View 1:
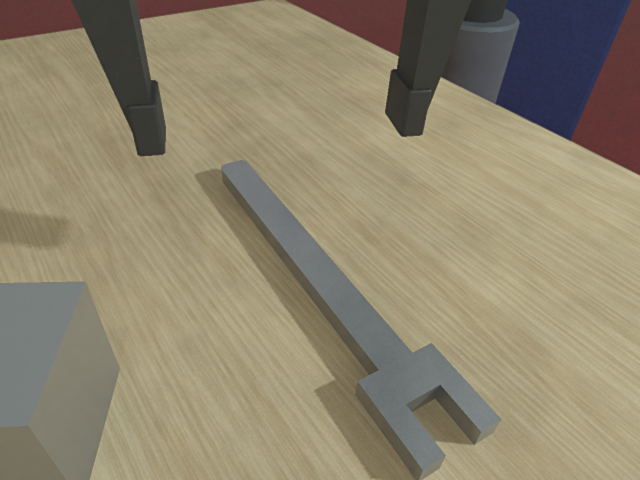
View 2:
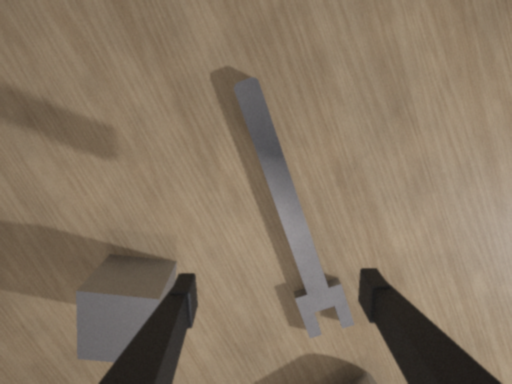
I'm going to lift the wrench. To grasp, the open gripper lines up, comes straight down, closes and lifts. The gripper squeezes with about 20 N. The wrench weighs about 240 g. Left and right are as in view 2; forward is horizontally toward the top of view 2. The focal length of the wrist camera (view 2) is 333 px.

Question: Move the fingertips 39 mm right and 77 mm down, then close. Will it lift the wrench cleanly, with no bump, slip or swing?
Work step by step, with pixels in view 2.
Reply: Open fingertips: (271, 227) and (380, 224)
Their height above the table: 2 mm
Way in: clear.
The fingers overlap it by 7 mm from their tips.
Width at the pads: 18 mm
Once gripped, the pads press on it head-on.
Weight: about 240 g
Center of mass: (296, 228), 1 mm horizontally from the middle of where it's gripped
The pads can hold that.
Answer: Yes
